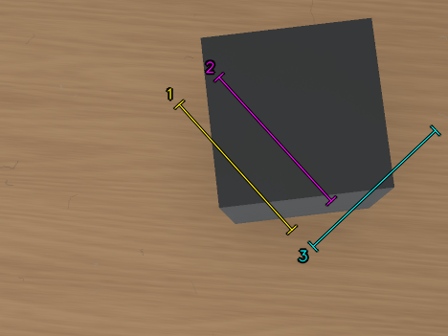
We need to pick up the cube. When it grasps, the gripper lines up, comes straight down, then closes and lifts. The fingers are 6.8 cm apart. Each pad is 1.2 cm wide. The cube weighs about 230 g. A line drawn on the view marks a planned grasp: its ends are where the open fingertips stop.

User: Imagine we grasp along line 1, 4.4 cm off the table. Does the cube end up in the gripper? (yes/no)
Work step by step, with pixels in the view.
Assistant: Open fingertips: (179, 104) and (291, 229)
Way in: clear.
The fingers overlap it by 2.0 cm from their tips.
They meet a corner or a slope.
That's too steep for friction to hold.
Answer: no
